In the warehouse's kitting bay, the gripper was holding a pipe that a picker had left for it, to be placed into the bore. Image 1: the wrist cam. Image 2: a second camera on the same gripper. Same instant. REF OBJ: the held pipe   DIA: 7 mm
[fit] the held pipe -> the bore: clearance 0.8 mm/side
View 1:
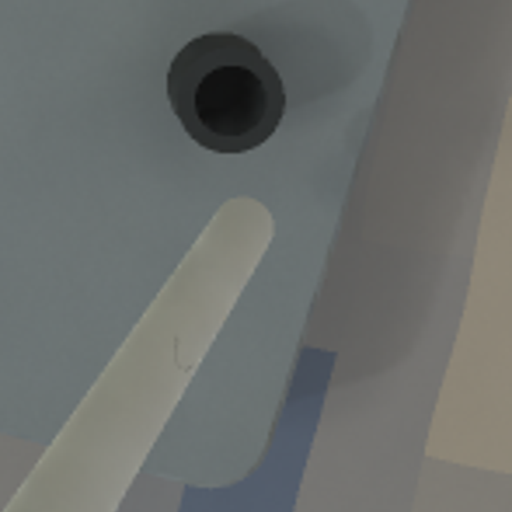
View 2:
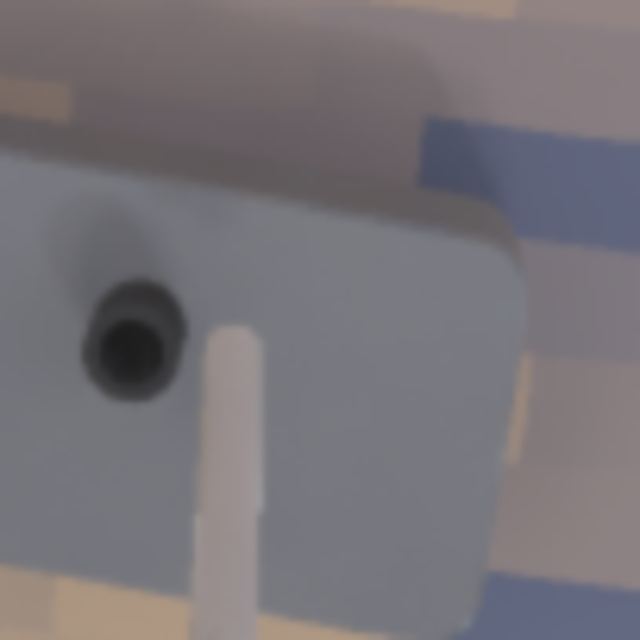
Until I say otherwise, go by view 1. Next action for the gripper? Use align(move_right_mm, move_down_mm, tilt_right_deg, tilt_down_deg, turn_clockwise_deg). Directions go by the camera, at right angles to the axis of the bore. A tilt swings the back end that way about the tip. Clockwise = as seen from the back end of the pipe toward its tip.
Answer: align(-0.9, -13.6, 17, 0, 0)
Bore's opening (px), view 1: [230, 100]
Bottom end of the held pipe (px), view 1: [243, 226]
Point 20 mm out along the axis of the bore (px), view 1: [256, 137]
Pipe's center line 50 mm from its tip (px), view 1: [158, 358]
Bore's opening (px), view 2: [131, 352]
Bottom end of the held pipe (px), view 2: [233, 349]
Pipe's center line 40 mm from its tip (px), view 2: [225, 575]
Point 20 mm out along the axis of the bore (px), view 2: [113, 407]
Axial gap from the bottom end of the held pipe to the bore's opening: 6 mm
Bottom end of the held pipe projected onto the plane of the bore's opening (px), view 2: [236, 334]
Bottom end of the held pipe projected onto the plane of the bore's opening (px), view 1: [236, 213]
